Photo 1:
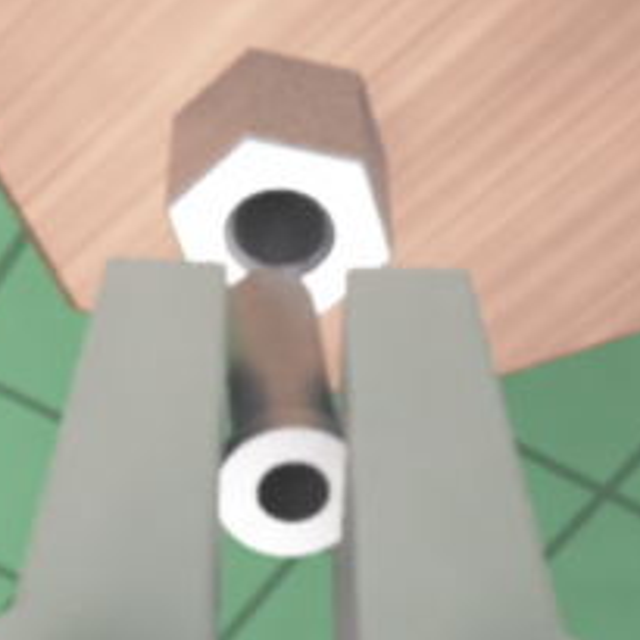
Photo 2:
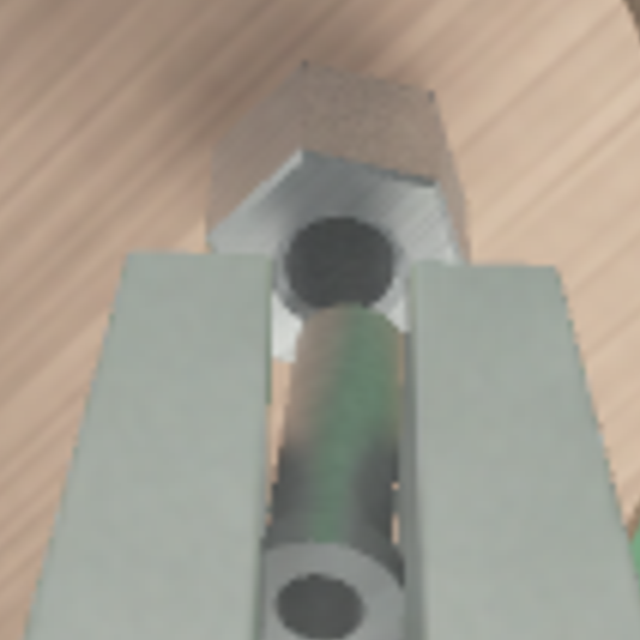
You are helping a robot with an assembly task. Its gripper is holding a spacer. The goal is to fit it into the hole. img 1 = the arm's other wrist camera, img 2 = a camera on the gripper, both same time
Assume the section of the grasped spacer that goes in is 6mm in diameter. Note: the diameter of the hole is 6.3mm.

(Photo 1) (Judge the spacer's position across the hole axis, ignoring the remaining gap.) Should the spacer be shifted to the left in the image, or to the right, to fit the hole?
It should be shifted to the right.
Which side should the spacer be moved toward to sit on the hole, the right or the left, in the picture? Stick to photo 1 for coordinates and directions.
right
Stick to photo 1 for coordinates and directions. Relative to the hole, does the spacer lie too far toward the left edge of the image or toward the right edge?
It lies too far toward the left edge.
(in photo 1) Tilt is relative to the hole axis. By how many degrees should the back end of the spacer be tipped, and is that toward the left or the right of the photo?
4°, toward the left.
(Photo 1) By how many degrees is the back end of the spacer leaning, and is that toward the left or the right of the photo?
4°, toward the right.
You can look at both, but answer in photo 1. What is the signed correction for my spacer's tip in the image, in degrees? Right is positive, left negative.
4°
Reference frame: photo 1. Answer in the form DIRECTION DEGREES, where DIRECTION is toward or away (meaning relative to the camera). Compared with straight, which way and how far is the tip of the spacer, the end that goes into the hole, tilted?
away 6
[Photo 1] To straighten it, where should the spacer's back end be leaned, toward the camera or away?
It should be leaned away from the camera.
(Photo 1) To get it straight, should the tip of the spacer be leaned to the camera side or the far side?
Lean it 6° to the camera side.
